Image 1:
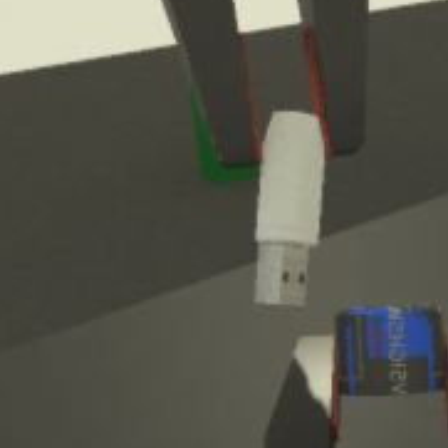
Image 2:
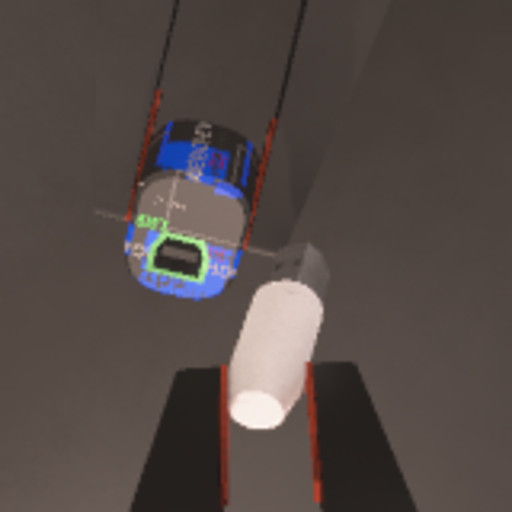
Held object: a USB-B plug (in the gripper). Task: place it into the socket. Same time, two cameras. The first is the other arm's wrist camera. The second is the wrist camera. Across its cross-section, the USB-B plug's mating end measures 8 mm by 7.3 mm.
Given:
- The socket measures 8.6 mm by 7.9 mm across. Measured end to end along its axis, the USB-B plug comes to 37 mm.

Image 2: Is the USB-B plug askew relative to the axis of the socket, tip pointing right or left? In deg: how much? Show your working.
Tip at (302, 260)
30 mm back along its center line: (265, 379)
If it were straight, that would be at (289, 385)
The difference has a component of 24.5 px left
At about 6.38 px/mm, that's 24.5 / 6.38 = 3.8 mm
Its rear end leans asin(3.8 / 30) = 7° that way, so its tip points right
So: right, 7°
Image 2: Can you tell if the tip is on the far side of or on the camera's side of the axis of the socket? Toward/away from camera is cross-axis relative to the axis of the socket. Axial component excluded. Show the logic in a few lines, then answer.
Image 2: tip at (302, 260), socket at (179, 256)
Image 1: tip at (282, 306), socket at (390, 306)
Let g be the gap along the axis, d the offset away from image 2's camera, and s the offset to the right in image 2
s ≈ 21.7 mm
In image 2 it looks -4.3 mm out along the axis: 0.67 g + 0.74 d - 0.06 s = -4.3
In image 1 it looks 1.0 mm out along the axis: 1.0 g + 0.01 d = 1.0
Solving: g = 1.1 mm, d = -5.0 mm
So: camera's side
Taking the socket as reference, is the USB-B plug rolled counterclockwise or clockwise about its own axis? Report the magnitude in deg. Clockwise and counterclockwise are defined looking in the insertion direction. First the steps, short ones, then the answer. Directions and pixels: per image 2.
Across its tip, its midline runs from (281, 264) to (322, 256)
Matched to the socket, that would run from (280, 253) to (323, 267)
So it's rolled about 37° counterclockwise
So: counterclockwise, 37°
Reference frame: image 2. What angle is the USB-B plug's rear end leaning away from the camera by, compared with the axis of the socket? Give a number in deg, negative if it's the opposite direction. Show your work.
If it were straight, the USB-B plug would be seen about 41° from end-on
It's seen about 40° from end-on
Its rear end leans 41 - 40 = 1° towards the camera, so its tip points away from the camera
So: -1
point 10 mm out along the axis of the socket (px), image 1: (388, 257)
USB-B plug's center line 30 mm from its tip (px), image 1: (293, 151)
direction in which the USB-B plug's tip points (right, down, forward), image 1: [-0.08, 1.00, 0.04]
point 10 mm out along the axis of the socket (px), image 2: (170, 294)
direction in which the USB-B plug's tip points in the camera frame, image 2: [0.20, -0.66, 0.72]
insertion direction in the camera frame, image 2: [0.08, -0.70, 0.71]
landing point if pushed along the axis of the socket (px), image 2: (302, 256)
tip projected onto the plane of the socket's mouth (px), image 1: (282, 311)
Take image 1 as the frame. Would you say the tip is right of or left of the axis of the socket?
left
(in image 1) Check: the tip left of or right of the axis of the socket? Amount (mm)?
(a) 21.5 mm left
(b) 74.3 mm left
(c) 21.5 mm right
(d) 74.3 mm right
a
